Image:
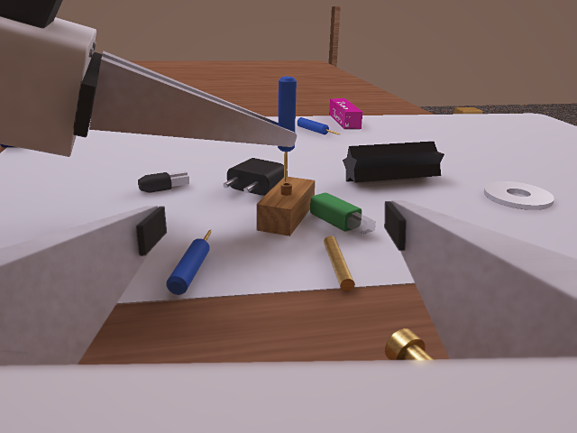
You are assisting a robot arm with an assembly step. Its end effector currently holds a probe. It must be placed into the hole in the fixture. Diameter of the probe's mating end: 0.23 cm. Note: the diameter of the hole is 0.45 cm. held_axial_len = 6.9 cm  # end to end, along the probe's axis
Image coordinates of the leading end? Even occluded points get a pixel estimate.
(285, 181)

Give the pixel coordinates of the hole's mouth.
(286, 184)

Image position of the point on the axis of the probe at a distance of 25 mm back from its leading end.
(286, 146)

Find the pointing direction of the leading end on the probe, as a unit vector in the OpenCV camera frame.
[-0.02, 0.91, 0.42]

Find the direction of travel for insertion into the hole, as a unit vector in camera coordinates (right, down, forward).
[-0.02, 0.91, 0.41]

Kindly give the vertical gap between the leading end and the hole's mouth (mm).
1.9

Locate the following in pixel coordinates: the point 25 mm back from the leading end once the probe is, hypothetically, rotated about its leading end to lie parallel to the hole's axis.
(286, 146)

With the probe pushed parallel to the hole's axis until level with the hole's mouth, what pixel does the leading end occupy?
(285, 184)

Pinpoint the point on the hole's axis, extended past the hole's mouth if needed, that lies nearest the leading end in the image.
(286, 181)

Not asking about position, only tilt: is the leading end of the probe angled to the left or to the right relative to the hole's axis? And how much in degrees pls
0°

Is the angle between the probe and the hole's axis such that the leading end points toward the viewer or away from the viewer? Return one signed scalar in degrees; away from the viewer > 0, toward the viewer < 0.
0
